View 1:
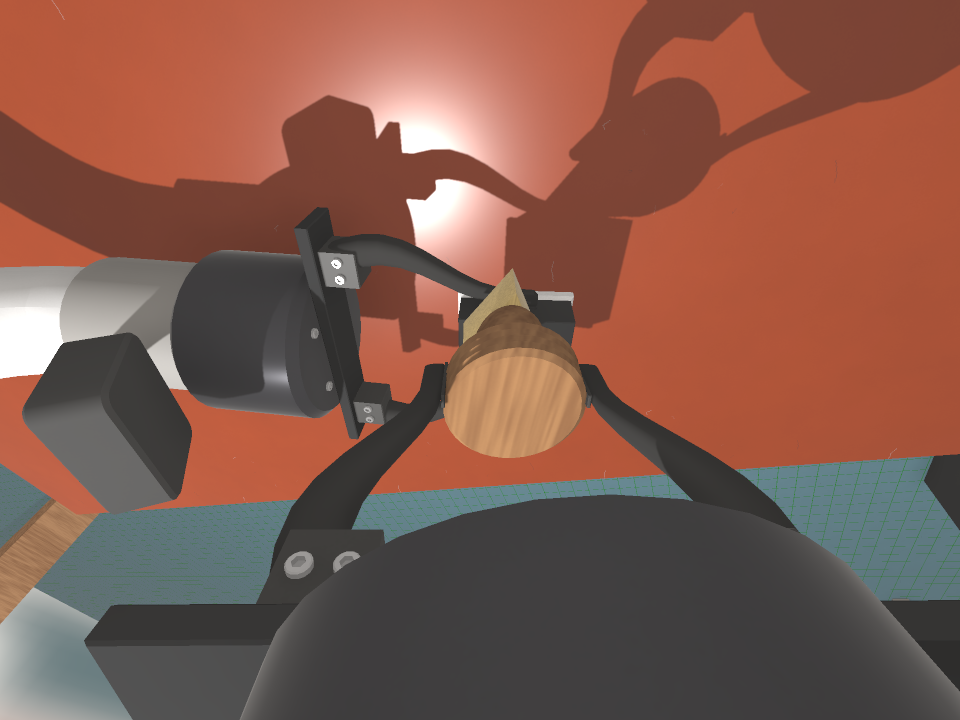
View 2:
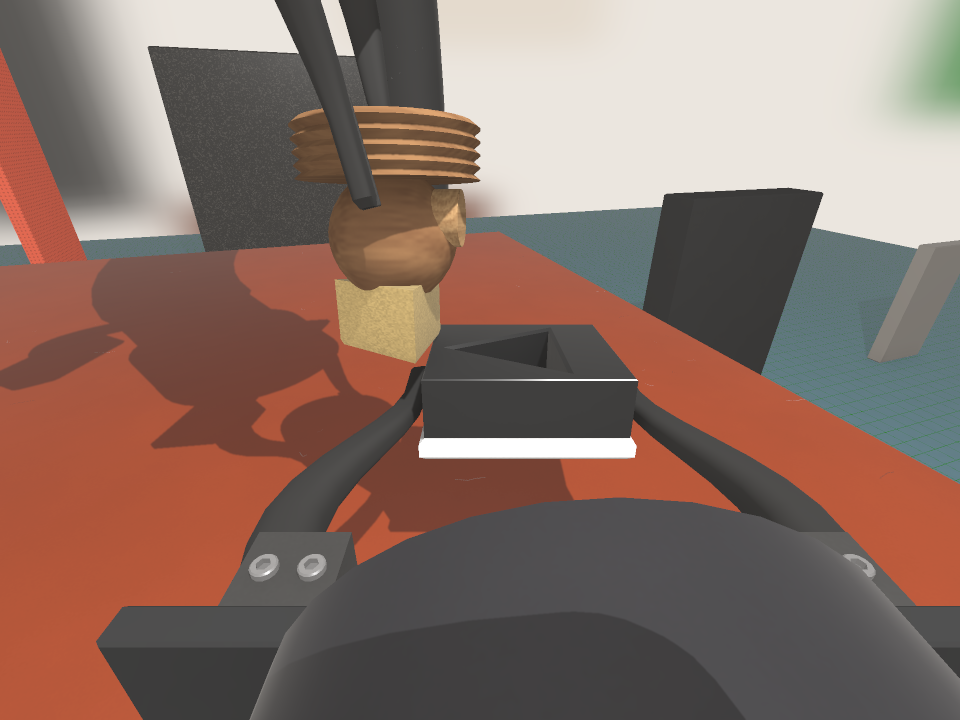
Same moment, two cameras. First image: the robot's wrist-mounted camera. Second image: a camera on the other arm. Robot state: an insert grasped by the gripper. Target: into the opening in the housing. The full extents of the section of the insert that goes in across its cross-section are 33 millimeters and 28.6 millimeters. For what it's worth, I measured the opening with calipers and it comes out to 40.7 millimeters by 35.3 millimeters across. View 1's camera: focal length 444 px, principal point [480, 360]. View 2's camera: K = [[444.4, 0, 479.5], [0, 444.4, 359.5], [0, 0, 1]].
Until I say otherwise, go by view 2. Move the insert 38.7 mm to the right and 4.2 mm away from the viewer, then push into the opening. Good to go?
No. Swing the insert's rear end 3 deg toward the viewer, pivoting on its tip. Twist it 7 deg anticlockwise, as seen from its rear end. Then make that move, and guide it straight in.
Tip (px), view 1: [504, 306]
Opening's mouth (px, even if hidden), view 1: [512, 371]
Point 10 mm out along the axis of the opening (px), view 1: [513, 385]
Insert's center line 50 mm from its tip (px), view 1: [512, 386]
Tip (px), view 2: [399, 346]
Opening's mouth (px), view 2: [521, 347]
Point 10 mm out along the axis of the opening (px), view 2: [522, 317]
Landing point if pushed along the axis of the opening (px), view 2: [400, 353]
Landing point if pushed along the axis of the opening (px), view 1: [504, 303]
